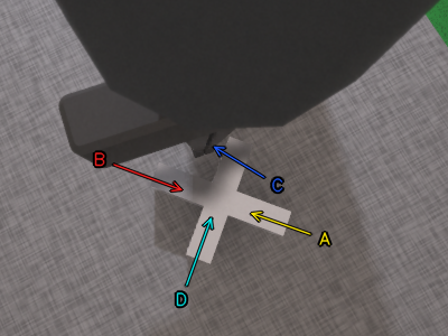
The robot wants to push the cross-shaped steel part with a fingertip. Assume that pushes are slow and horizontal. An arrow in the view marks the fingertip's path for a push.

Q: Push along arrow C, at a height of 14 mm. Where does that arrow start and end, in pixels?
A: From (264, 177) to (214, 147)

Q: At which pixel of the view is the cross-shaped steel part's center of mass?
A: (218, 199)

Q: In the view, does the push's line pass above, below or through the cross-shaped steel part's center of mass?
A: Above it

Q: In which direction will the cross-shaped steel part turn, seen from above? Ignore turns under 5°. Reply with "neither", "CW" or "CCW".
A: CCW
